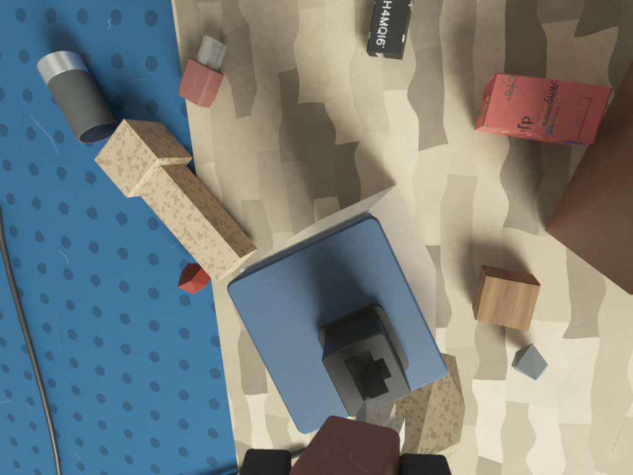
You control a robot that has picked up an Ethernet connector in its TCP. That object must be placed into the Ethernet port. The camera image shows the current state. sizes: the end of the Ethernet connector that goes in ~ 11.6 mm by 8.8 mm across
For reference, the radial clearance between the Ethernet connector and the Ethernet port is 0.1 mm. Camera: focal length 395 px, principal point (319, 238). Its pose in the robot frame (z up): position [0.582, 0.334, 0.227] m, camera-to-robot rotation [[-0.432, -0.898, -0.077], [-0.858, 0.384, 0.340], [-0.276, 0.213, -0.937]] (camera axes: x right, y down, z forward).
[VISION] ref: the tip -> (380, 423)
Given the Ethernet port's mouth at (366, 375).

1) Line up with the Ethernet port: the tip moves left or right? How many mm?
left, 1.7 mm
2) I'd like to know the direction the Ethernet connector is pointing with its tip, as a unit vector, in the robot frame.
[-0.16, -0.05, -0.99]
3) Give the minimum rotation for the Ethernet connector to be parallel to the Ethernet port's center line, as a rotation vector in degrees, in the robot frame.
[17, -9, -2]
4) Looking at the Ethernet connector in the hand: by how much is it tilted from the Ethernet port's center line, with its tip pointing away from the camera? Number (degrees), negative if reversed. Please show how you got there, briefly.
Tip at (380, 423)
10 mm back along its center line: (368, 448)
If it were straight, that would be at (385, 452)
The difference has a component of 3.3 px toward the camera
At about 4.6 px/mm, that's 3.3 / 4.6 = 0.7 mm
Its tail end leans asin(0.7 / 10) = 4° that way, so its tip points away from the camera
Answer: +4
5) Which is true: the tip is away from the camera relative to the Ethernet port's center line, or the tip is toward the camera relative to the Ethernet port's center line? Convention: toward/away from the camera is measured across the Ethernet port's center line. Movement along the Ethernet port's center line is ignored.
away
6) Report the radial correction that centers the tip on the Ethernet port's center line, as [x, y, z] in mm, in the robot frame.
[8.1, -0.7, -0.2]
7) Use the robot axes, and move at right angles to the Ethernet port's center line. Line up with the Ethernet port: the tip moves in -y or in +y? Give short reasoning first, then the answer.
Move right ≈ -1.7 mm, along [-0.29, -0.93, -0.23]
Move away from the camera ≈ -7.9 mm, along [-0.96, 0.28, 0.07]
y: -1.7 × -0.93 + -7.9 × 0.28 = -0.6 mm
Answer: -y
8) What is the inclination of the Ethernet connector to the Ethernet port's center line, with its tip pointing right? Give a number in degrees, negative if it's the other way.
+19
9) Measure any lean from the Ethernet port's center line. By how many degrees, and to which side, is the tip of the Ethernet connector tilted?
19° to the right
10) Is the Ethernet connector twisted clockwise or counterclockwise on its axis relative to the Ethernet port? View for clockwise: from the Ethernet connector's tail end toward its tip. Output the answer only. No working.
clockwise
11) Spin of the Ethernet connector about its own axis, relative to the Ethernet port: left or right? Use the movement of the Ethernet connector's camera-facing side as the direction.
right
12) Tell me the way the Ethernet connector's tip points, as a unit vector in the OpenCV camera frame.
[0.38, -0.08, 0.92]
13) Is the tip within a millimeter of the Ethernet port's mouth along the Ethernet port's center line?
no
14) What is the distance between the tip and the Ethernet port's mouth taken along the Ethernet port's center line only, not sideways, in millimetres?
7.9 mm
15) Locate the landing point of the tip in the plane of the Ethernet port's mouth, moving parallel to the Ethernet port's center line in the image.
(377, 405)
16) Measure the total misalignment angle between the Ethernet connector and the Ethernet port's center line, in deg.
19°
